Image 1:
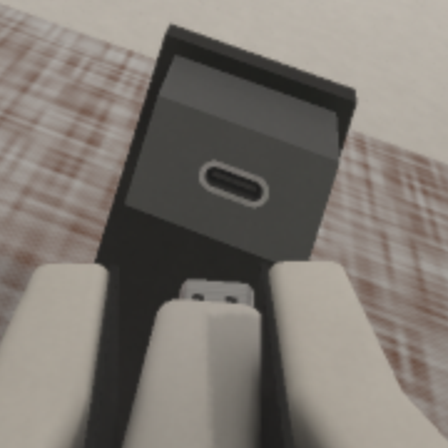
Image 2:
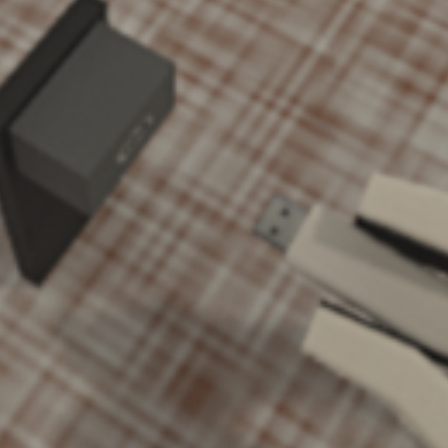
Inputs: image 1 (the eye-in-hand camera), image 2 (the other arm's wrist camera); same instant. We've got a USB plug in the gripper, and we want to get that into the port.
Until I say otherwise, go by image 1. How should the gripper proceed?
Turn the USB plug 17.3 degrees clockwise, as seen from its back end. Move the USB plug 1 mm to the far side. Then guide it straight in.

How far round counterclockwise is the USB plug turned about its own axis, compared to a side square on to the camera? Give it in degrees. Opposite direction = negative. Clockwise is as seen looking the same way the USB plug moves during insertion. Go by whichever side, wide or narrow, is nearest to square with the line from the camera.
9.3
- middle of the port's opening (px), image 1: [233, 183]
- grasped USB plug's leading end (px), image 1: [217, 291]
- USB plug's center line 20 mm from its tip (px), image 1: [195, 428]
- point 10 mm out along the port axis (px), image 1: [227, 221]
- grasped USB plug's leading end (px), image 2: [263, 212]
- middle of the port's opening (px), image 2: [135, 138]
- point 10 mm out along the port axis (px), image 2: [181, 166]
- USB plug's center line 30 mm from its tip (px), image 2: [423, 308]
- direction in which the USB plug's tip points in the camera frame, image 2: [-0.83, -0.46, 0.32]
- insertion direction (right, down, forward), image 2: [-0.83, -0.46, 0.32]
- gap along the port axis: 27 mm
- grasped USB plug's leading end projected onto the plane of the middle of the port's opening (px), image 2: [135, 135]
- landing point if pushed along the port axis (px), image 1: [236, 175]
